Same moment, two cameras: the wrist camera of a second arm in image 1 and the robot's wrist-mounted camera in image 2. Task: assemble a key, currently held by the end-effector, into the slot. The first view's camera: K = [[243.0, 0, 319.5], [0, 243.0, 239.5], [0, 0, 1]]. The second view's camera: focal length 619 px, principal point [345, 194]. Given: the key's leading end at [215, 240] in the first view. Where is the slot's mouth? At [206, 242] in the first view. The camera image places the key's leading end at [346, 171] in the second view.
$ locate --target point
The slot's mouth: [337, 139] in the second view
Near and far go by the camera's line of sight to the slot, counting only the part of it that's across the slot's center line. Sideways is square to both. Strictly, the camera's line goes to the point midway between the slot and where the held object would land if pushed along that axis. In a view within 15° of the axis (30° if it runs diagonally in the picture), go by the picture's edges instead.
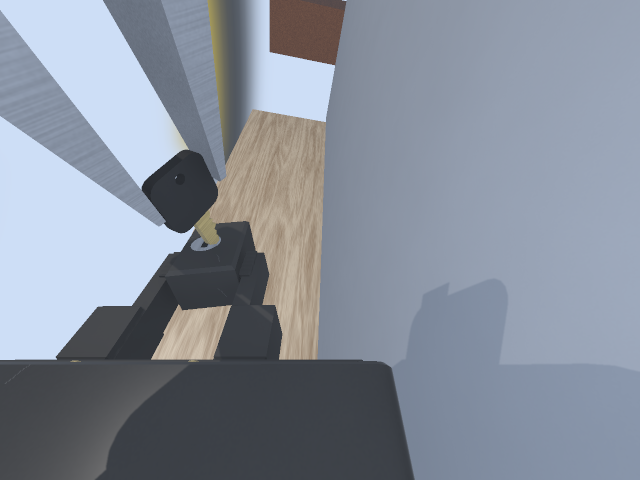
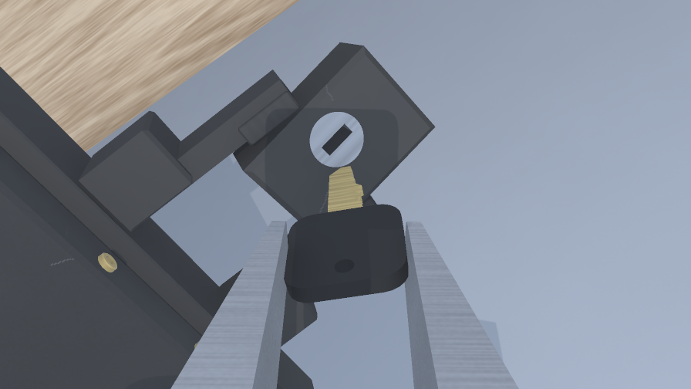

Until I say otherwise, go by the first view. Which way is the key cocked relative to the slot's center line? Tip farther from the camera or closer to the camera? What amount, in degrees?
farther, 22°

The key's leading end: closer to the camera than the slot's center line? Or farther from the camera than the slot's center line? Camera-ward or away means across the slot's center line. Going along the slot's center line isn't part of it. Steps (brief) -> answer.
The first view: tip at [215, 240], slot at [206, 242]
The second view: tip at [346, 171], slot at [337, 139]
Let g be the gap along the axis, d the offset away from the first view's camera, and s the offset to the right in the first view
s ≈ 4.3 mm
In the first view it looks -0.4 mm out along the axis: 0.87 g + 0.49 d - 0.01 s = -0.4
In the second view it looks 5.2 mm across the axis (down is positive): -0.97 d - 0.22 s = 5.2
Solving: g = 3.2 mm, d = -6.3 mm
=> closer

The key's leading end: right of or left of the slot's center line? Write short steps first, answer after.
Tip at [215, 240], slot at [206, 242]
Gap along the axis ≈ 3.1 mm
Pushed straight in, it lands at [217, 246]
Its miss has a component of 9.7 px right
Scale that way ≈ 2.24 px/mm
Offset = 9.7 / 2.24 = 4.3 mm
=> right

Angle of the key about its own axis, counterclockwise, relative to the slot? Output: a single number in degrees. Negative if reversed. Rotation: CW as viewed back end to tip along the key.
-30

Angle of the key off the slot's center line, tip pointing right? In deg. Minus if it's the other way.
9

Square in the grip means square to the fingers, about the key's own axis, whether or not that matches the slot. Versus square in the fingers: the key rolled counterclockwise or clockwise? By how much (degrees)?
counterclockwise, 11°
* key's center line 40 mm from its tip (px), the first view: [174, 175]
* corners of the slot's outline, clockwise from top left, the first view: [205, 238], [211, 237], [206, 247], [200, 247]
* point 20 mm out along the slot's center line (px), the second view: [362, 156]
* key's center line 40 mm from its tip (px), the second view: [346, 276]
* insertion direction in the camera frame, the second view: [-0.29, -0.27, 0.92]
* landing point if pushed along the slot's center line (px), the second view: [343, 168]

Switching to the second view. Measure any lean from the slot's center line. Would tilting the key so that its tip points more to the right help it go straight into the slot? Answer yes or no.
no
